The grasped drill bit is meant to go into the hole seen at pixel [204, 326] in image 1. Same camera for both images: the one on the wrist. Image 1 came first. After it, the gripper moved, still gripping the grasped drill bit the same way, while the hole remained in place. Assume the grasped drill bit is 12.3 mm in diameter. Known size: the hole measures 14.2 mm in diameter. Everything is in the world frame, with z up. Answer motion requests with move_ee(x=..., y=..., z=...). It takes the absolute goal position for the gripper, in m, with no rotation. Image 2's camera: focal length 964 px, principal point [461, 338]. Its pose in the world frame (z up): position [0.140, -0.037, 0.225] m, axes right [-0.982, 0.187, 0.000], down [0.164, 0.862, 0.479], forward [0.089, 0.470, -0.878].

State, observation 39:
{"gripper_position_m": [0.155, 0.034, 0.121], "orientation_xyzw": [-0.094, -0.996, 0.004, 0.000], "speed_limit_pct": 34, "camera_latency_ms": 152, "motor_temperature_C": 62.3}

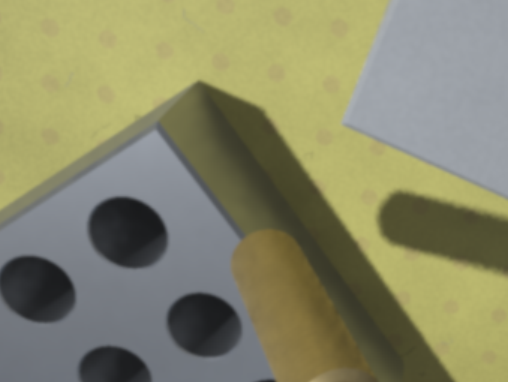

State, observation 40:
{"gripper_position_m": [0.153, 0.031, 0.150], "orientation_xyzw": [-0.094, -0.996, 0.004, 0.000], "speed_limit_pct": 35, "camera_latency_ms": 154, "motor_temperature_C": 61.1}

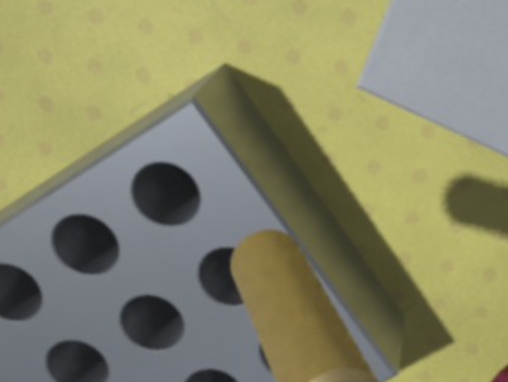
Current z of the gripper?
0.150 m

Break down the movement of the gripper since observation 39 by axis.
[-0.002, -0.003, 0.029]
